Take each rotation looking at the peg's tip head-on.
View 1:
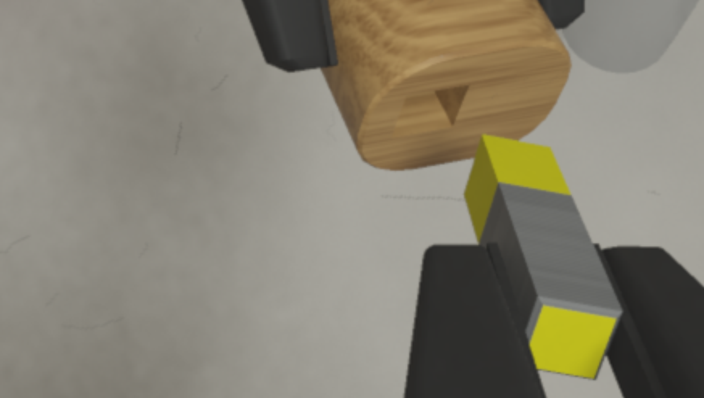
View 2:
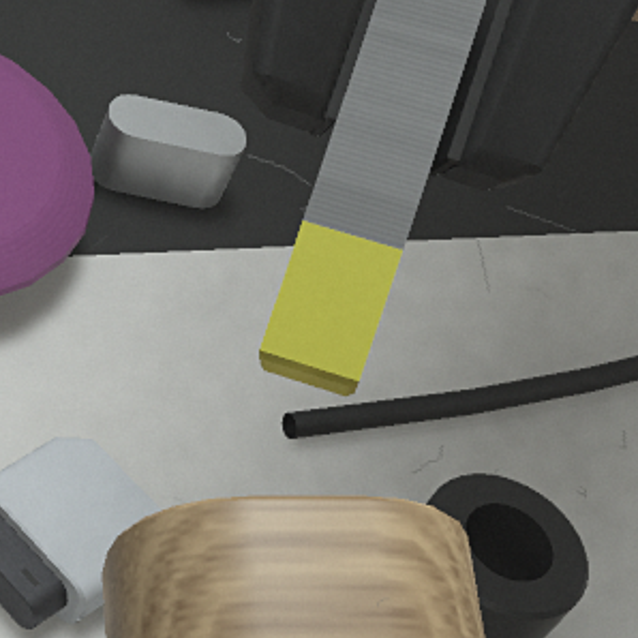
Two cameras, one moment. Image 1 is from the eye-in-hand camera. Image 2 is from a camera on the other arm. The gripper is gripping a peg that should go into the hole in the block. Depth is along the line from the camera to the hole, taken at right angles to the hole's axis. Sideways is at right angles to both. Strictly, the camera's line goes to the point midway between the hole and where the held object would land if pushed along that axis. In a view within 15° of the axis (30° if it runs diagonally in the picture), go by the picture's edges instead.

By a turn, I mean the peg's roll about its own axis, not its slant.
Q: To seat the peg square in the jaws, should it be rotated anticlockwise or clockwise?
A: clockwise
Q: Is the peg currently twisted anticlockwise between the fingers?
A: yes
